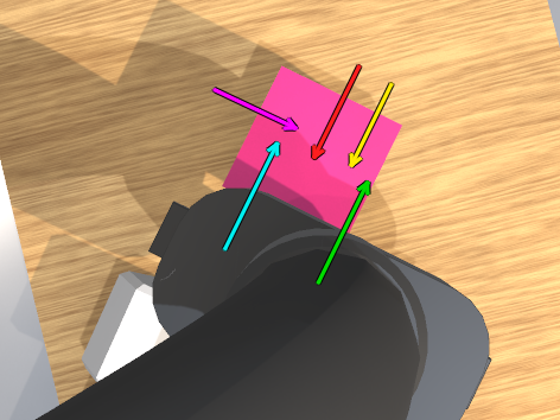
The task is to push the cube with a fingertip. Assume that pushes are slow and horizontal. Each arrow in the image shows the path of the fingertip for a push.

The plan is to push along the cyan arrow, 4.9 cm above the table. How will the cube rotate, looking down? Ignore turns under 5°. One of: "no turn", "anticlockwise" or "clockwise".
clockwise
